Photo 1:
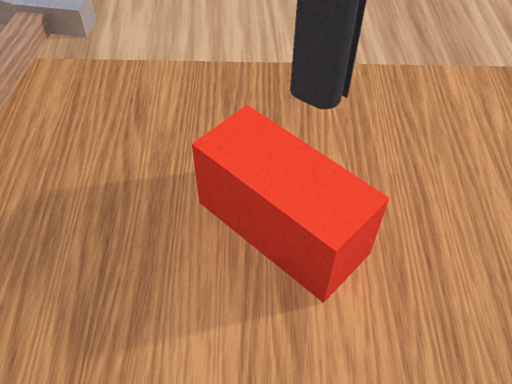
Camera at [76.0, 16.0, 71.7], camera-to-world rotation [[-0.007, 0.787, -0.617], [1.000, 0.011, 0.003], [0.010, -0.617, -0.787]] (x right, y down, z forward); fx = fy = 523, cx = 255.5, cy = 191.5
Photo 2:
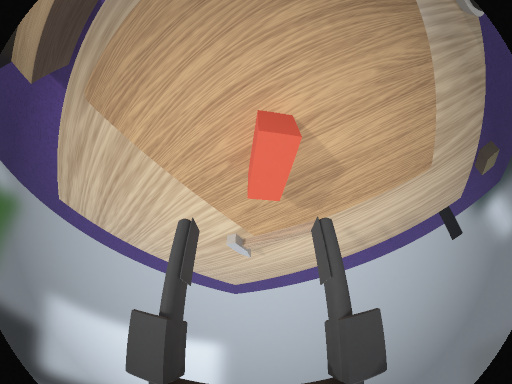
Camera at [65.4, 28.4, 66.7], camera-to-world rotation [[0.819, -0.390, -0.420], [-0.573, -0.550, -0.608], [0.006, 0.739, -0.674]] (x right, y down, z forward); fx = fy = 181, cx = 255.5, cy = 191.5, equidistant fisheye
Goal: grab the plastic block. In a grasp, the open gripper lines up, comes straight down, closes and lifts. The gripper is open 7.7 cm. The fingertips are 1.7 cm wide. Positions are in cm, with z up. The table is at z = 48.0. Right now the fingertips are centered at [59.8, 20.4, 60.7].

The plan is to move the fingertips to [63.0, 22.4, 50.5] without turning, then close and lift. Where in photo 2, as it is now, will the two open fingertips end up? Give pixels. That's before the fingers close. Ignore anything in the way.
[229, 109] and [310, 110]

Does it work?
No
